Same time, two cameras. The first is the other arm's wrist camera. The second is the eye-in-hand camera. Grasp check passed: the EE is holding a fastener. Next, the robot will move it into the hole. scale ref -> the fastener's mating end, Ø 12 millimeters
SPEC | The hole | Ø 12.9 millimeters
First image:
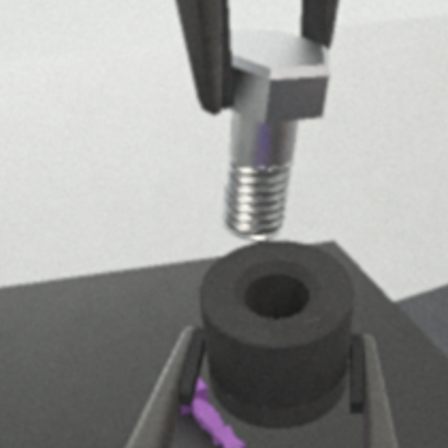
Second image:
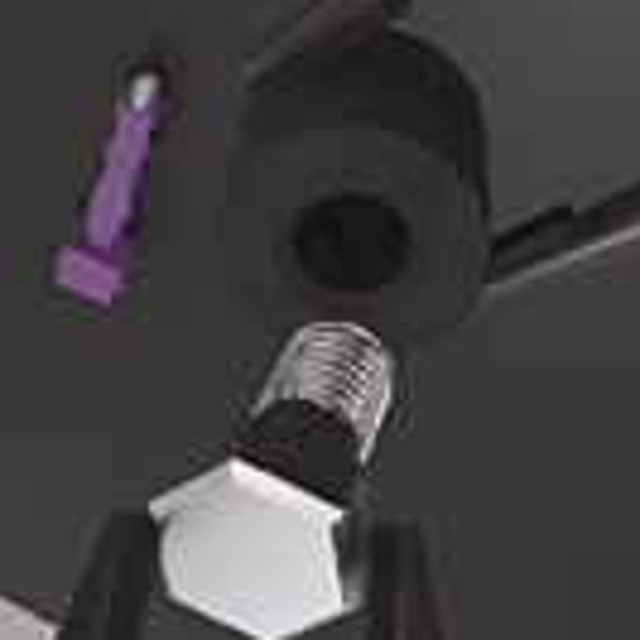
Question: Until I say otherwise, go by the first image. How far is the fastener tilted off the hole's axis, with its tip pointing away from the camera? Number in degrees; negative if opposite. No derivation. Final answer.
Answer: -8
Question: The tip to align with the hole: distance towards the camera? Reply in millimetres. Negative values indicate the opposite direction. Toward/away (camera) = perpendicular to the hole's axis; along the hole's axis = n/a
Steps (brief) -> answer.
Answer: The first image: tip at [252, 225], hole at [276, 288]
The second image: tip at [341, 365], hole at [351, 253]
Let g be the gap along the axis, d the offset away from the first image's camera, and s the offset to the right in the first image
s ≈ -4.2 mm
In the first image it looks 12.0 mm out along the axis: 0.72 g + 0.69 d + 0.01 s = 12.0
In the second image it looks -0.1 mm across the axis (right is positive): -0.68 d - 0.73 s = -0.1
Solving: g = 12.3 mm, d = 4.7 mm
Answer: 4.7
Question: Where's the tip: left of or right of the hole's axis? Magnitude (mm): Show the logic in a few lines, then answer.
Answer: Tip at [252, 225], hole at [276, 288]
Gap along the axis ≈ 12.2 mm
Pushed straight in, it lands at [254, 273]
Its miss has a component of 21.5 px left
Scale that way ≈ 5.08 px/mm
Offset = 21.5 / 5.08 = 4.2 mm
Answer: Left, 4.2 mm
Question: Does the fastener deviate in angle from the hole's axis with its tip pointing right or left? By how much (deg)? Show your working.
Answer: Tip at [252, 225]
30 mm back along its center line: [271, 69]
If it were straight, that would be at [244, 79]
The difference has a component of 27.2 px right
At about 6.16 px/mm, that's 27.2 / 6.16 = 4.4 mm
Its tail end leans asin(4.4 / 30) = 8° that way, so its tip points left
Answer: Left, 8°
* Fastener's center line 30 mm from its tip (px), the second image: [261, 540]
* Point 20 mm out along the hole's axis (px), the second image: [342, 357]
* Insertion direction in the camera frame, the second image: [0.06, -0.63, 0.77]
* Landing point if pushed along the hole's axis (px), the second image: [346, 303]
